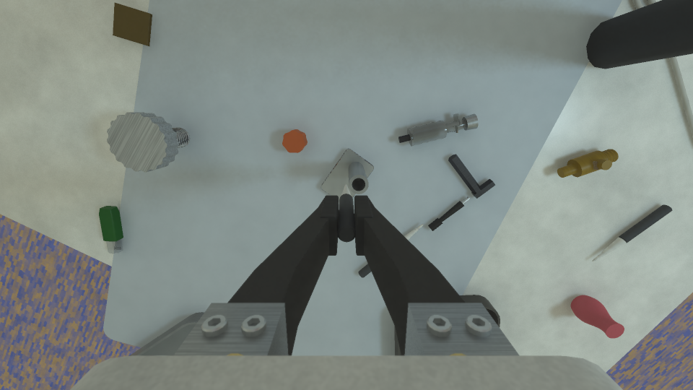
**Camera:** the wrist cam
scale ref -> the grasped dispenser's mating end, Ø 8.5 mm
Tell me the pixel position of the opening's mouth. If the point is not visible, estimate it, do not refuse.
(358, 184)

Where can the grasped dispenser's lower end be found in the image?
(346, 185)

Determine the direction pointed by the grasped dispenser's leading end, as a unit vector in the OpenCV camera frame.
[0.00, -0.29, 0.96]

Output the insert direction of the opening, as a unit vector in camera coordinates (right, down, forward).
[0.00, -0.27, 0.96]

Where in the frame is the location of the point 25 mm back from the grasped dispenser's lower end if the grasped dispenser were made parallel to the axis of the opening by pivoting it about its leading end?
(345, 193)

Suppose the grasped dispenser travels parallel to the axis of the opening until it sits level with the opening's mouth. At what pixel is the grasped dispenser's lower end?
(346, 185)

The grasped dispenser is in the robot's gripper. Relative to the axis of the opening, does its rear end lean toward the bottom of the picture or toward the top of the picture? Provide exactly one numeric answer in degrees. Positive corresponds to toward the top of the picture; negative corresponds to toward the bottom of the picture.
-1

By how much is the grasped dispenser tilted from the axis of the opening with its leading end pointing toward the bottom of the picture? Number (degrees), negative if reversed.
-1
